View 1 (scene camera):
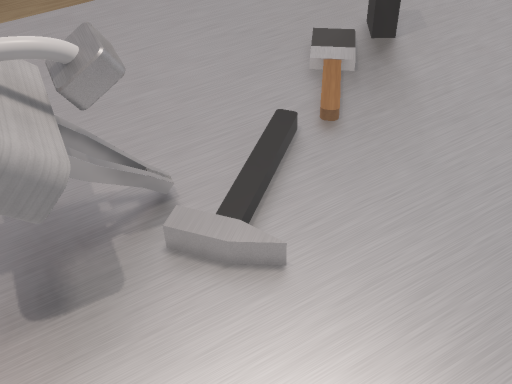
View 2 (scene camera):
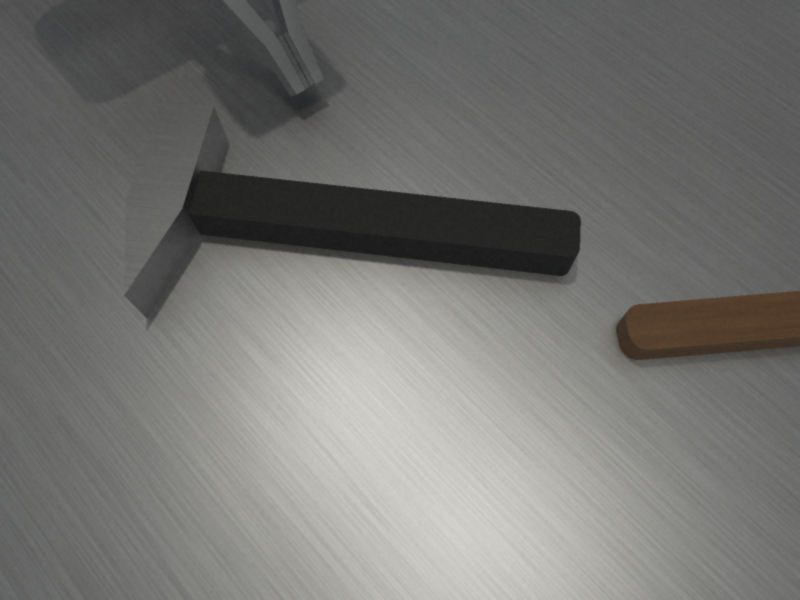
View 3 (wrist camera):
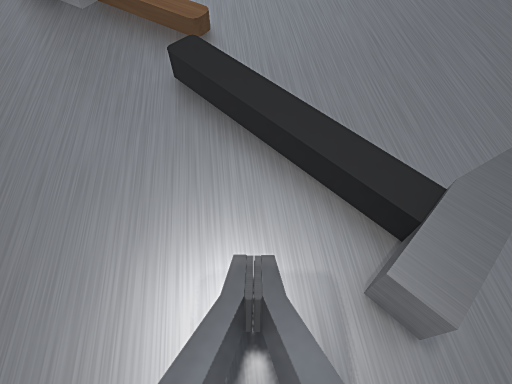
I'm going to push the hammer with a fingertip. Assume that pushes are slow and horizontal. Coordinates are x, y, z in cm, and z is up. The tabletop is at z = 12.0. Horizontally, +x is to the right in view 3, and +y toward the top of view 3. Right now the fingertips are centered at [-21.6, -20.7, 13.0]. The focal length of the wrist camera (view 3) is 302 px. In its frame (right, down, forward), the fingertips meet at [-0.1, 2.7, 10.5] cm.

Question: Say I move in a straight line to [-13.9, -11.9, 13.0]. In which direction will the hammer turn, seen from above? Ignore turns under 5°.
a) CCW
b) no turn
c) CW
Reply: c
